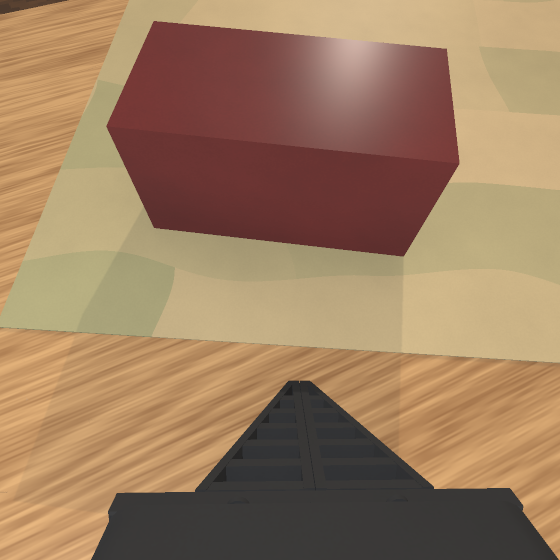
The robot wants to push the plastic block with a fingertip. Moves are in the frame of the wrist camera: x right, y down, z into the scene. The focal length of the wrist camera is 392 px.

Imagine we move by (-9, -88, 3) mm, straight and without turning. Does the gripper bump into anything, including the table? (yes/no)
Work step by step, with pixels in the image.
Path of the gripper's tip: (298, 397) to (273, 156)
Height above the table: 12 mm to 49 mm
After 77 mm, a finger hits the plastic block at (287, 170).
Answer: yes

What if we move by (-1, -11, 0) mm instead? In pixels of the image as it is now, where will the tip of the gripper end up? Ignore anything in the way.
(295, 365)

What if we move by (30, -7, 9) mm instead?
(375, 372)
